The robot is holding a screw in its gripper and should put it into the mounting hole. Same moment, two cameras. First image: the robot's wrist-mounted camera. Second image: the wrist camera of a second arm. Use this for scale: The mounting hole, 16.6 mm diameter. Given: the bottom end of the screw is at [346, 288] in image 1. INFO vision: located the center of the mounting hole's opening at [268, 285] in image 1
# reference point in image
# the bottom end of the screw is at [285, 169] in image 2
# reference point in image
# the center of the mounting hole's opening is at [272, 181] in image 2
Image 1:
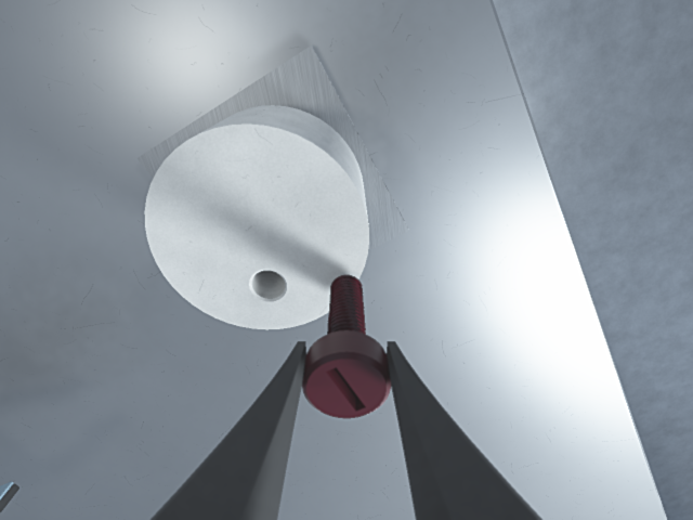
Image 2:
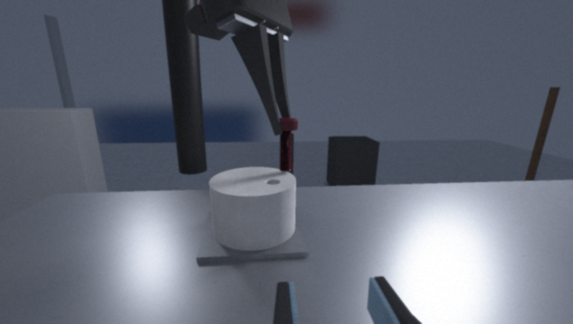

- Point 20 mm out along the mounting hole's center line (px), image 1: [260, 308]
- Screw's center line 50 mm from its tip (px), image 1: [346, 357]
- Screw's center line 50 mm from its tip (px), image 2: [285, 132]
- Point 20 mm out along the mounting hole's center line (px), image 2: [272, 165]
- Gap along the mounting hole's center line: 4 mm
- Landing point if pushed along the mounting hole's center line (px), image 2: [285, 172]
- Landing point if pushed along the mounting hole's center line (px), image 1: [346, 284]

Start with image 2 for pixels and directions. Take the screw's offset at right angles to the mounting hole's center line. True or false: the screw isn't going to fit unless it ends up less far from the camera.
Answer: True

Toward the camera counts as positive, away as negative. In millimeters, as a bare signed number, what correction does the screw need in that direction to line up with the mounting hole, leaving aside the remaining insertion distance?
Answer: 35

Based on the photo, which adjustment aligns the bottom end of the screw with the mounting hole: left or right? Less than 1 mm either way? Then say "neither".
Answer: Left

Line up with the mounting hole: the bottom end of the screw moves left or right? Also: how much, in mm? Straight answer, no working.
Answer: Left, 16 mm

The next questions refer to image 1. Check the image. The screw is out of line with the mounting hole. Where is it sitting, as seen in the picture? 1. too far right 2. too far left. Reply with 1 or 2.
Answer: 1

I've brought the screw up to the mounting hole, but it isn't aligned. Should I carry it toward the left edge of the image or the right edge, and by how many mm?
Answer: The left edge, 38 mm
